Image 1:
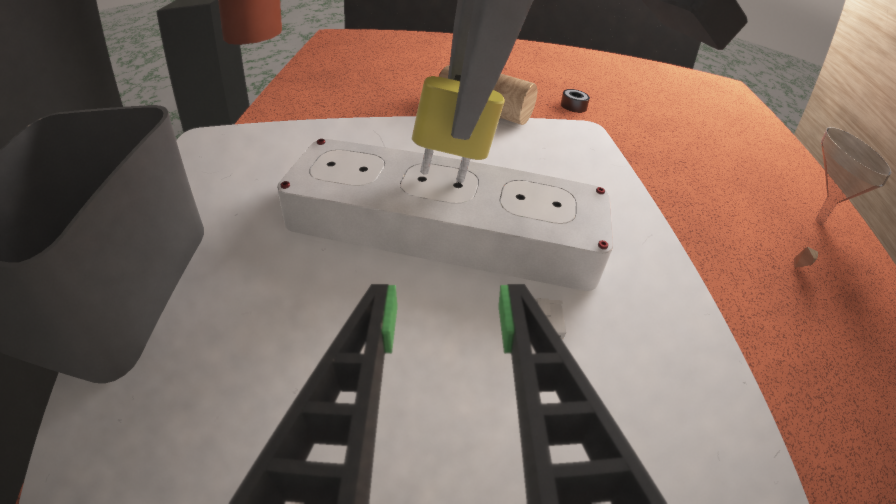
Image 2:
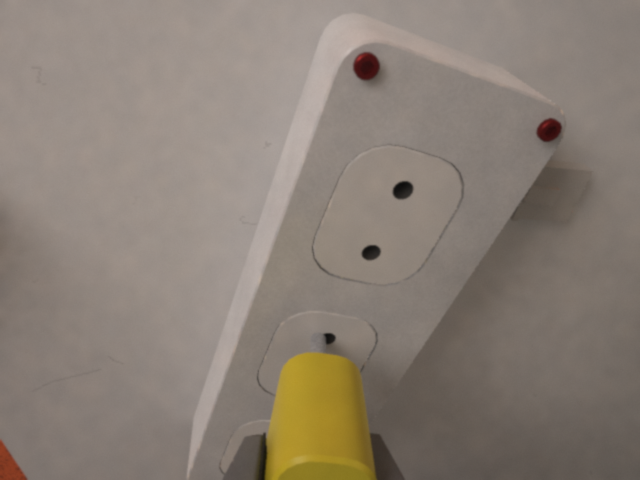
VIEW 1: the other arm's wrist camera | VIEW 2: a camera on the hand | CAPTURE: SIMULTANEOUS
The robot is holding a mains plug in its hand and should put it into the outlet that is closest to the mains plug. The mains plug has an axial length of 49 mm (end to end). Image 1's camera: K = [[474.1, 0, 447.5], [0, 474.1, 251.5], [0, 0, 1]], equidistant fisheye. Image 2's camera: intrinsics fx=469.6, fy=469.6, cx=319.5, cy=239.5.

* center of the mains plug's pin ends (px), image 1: [441, 177]
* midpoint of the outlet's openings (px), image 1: [439, 182]
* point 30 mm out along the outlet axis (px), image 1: [443, 131]
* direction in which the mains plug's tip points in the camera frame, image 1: [-0.23, 0.77, 0.59]
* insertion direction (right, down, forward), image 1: [-0.06, 0.72, 0.69]
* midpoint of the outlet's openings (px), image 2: [316, 360]
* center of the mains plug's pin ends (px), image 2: [311, 363]
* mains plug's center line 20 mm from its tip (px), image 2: [312, 414]
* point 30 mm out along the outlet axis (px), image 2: [329, 454]
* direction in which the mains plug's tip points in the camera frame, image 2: [-0.02, -0.43, 0.90]
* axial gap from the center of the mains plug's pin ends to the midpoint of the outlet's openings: 2.0 mm
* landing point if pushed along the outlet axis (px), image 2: [311, 358]
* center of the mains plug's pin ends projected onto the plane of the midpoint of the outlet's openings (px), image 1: [441, 180]
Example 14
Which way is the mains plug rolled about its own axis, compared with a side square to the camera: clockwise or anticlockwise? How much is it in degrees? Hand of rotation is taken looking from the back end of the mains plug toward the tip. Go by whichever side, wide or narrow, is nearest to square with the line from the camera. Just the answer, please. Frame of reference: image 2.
clockwise, 11°
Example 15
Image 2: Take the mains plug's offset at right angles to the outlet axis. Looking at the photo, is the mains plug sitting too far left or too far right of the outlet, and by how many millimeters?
Too far left, 1.5 mm
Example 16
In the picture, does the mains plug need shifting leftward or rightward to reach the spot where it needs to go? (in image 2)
It needs shifting rightward.
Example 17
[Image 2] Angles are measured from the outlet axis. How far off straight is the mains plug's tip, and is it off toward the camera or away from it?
11°, away from the camera
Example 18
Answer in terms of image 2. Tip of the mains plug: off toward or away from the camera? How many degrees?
Away, 11°
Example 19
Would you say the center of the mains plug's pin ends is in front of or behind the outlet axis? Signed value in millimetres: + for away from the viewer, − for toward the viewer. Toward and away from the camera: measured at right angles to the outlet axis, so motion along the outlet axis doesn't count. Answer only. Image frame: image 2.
-1.2
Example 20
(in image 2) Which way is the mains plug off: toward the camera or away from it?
Toward the camera, 1.2 mm.
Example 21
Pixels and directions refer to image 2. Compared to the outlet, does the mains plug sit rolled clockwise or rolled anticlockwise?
anticlockwise
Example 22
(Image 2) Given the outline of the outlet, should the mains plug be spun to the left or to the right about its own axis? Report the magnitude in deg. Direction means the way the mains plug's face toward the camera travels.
right, 8°
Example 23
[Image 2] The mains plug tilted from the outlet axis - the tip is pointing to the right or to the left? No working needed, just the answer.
right
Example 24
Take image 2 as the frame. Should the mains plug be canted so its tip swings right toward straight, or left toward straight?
Left
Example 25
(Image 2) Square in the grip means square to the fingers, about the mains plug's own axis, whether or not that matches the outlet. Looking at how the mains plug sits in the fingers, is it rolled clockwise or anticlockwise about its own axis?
clockwise
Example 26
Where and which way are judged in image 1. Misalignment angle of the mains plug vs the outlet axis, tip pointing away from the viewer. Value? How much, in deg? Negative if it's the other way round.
-7
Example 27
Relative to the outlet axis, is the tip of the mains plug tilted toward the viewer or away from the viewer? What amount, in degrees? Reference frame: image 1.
toward, 7°
